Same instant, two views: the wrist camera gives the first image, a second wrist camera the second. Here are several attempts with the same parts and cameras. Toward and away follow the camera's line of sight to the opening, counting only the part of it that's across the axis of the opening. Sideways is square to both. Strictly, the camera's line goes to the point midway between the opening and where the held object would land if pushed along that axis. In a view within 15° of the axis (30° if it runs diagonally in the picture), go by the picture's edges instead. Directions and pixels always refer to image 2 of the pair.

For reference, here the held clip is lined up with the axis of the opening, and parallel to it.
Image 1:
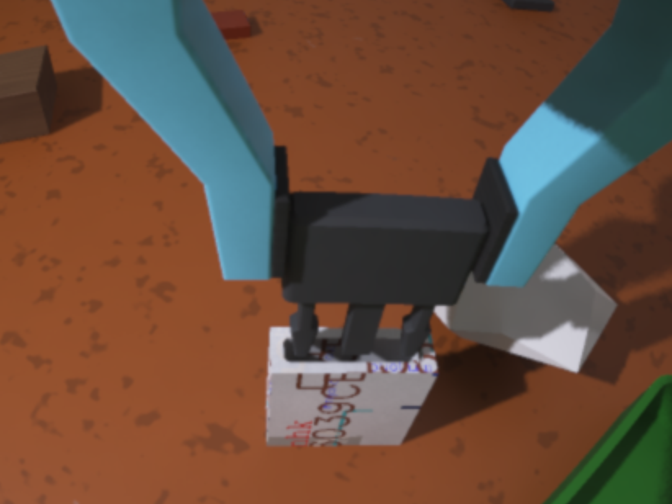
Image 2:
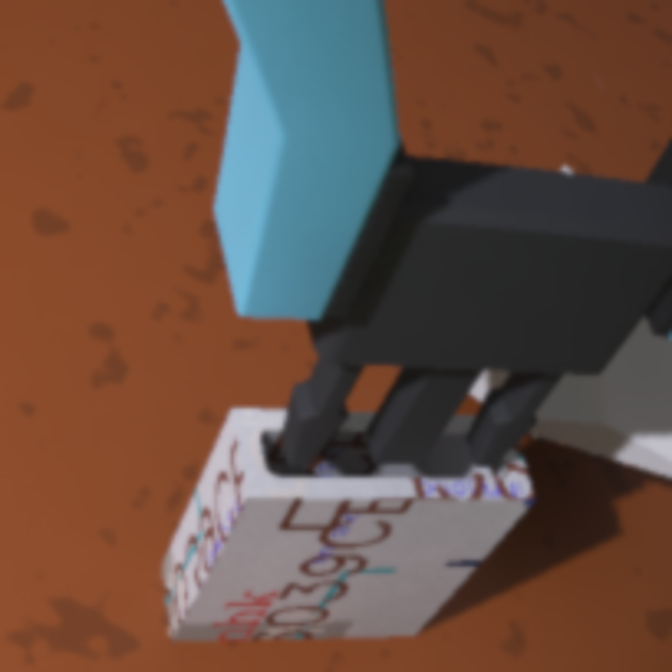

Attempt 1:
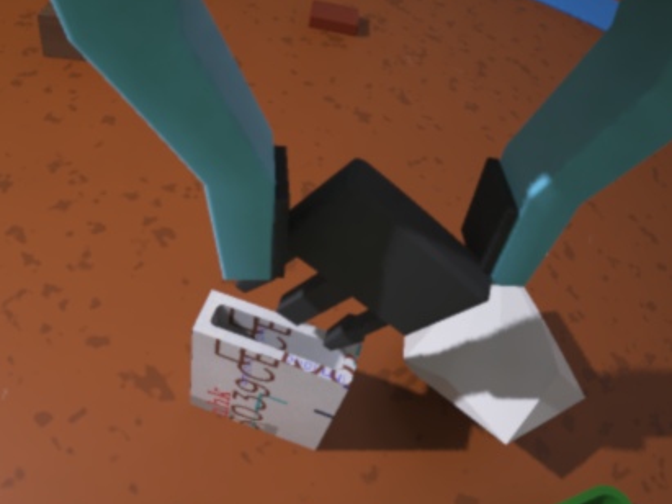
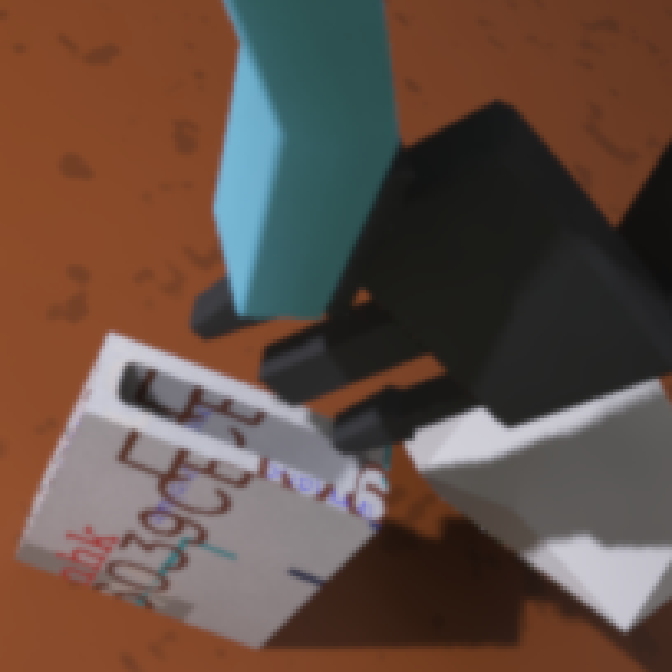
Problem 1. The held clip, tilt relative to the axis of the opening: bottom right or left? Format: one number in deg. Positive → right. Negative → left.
-26

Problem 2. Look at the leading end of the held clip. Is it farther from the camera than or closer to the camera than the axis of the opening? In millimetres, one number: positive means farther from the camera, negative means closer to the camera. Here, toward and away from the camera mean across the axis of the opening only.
2.2

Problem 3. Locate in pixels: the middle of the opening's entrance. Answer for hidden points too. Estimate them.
(246, 427)

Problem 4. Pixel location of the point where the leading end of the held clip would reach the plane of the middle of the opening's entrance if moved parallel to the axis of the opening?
(252, 411)

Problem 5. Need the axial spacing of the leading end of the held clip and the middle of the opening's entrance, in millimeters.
6.4 mm
